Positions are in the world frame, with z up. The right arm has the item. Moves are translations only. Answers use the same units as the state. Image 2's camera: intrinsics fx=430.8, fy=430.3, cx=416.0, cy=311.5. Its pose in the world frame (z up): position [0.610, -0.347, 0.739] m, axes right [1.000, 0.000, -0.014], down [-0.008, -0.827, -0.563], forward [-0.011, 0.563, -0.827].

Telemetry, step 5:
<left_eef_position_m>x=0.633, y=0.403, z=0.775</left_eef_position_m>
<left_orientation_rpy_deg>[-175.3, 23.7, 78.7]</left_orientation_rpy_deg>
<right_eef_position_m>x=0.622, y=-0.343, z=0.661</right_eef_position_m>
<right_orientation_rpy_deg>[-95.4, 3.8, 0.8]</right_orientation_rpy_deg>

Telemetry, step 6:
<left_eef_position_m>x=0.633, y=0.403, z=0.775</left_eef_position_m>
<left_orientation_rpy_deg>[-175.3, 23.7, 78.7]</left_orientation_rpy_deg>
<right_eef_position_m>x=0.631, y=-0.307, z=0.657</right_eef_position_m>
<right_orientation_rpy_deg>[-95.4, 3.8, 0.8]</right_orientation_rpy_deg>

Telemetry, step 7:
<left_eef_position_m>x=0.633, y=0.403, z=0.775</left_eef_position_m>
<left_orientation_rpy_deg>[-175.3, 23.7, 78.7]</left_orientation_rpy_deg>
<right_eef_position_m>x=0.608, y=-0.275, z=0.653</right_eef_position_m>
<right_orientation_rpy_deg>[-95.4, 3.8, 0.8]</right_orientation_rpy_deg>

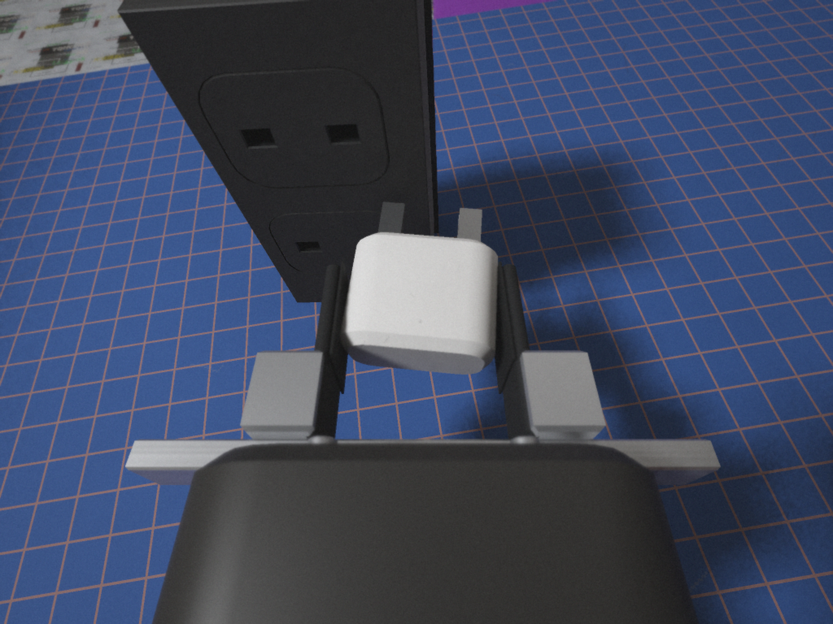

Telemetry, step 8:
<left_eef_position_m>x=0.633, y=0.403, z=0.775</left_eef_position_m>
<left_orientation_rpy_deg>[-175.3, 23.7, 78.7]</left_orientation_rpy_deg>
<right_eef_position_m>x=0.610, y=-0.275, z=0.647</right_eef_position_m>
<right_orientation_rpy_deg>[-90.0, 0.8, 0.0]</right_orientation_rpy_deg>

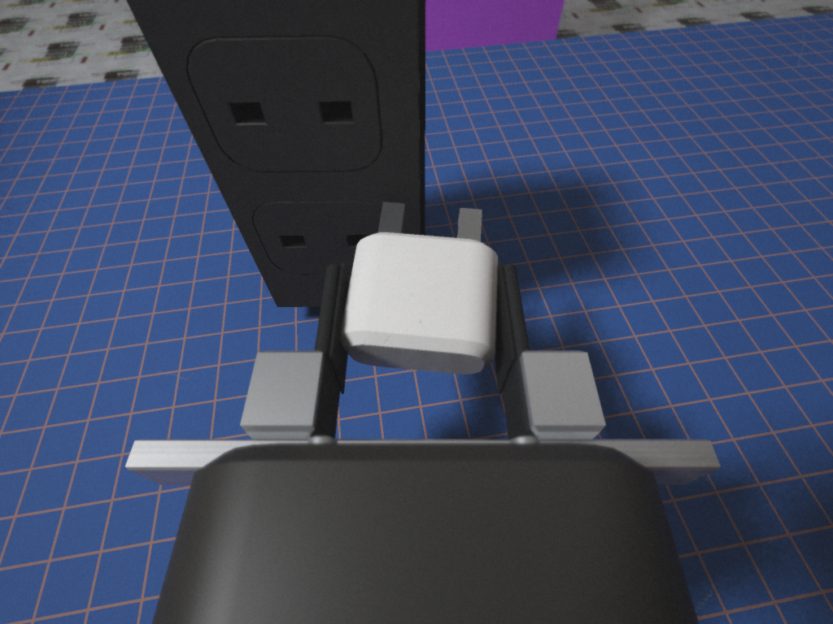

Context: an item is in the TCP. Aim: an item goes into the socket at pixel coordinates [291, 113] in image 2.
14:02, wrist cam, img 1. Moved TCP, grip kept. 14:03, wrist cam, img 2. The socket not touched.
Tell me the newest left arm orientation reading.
[-175.3, 23.7, 78.7]
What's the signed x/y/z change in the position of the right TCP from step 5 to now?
x=-0.012, y=0.068, z=-0.014
